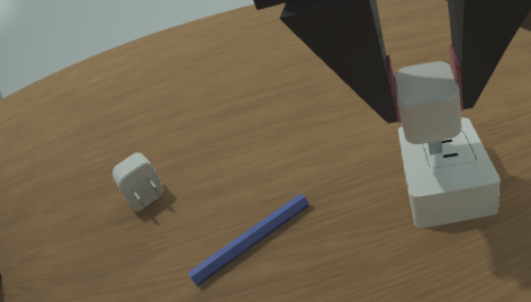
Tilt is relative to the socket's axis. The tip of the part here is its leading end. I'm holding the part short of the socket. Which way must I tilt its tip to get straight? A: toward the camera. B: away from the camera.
A

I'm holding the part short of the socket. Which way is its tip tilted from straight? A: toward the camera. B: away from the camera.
B

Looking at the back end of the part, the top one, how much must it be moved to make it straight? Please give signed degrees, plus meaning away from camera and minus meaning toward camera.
+14°

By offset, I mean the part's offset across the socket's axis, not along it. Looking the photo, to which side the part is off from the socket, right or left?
Left

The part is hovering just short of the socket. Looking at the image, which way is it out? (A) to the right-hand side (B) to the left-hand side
B

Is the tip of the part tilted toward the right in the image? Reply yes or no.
yes

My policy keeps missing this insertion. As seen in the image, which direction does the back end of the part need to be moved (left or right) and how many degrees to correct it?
Right, 2 degrees

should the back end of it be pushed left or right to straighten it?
right
